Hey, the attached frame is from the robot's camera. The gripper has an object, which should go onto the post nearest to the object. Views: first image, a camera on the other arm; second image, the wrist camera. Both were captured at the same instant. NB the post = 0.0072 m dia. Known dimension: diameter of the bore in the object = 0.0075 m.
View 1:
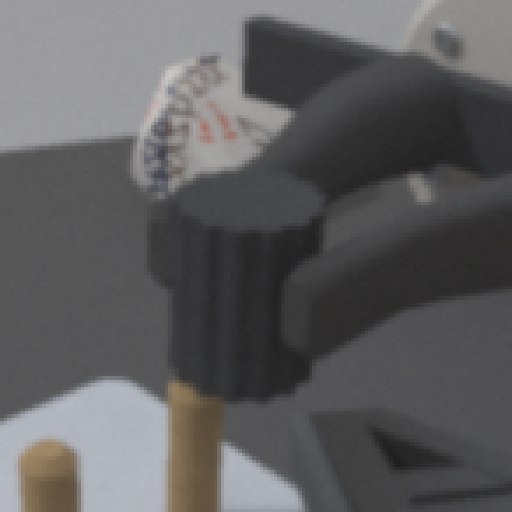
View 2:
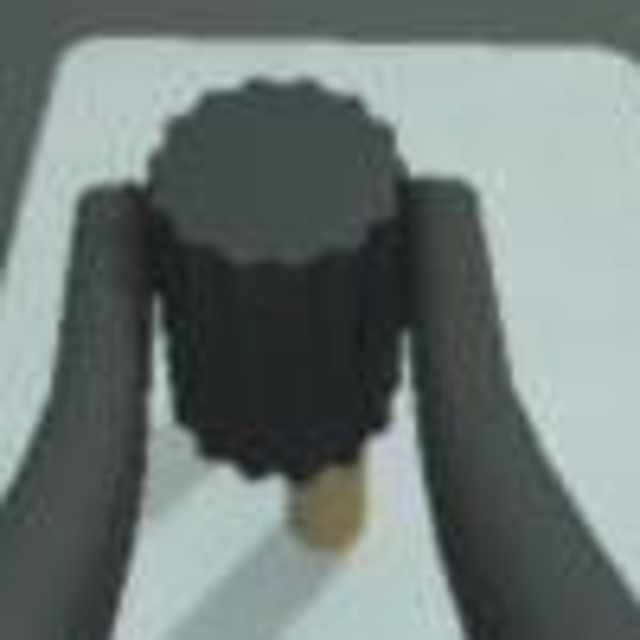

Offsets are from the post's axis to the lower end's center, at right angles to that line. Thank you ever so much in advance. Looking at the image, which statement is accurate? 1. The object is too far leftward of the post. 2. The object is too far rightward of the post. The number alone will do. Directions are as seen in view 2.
1
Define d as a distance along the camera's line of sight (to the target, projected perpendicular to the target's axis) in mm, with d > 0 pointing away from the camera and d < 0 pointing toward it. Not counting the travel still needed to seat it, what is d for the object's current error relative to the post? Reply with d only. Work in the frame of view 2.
-4.5
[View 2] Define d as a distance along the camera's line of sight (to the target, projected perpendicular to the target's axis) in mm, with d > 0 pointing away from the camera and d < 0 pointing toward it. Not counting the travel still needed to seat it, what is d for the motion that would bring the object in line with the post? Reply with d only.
4.5
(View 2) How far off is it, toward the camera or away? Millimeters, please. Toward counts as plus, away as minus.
+4.5 mm
